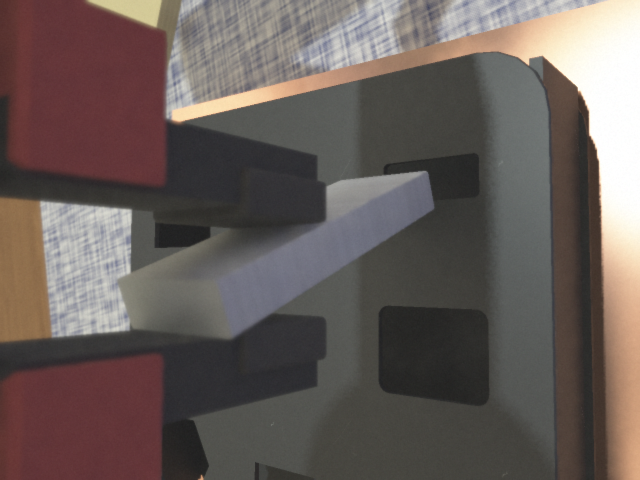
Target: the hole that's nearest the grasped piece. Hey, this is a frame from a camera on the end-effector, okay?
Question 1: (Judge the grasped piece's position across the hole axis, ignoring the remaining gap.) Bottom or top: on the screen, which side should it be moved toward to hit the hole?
top
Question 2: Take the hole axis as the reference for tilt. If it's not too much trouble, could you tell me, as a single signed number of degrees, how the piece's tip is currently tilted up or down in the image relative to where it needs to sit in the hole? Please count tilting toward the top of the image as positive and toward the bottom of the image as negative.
+20°
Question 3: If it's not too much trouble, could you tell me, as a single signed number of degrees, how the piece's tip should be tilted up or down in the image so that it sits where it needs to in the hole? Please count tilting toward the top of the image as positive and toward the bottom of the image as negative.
-20°
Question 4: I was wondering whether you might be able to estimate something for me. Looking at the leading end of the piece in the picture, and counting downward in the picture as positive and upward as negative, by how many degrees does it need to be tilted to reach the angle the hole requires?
+20°
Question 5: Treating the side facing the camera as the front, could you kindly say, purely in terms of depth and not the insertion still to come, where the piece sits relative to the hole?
Behind it
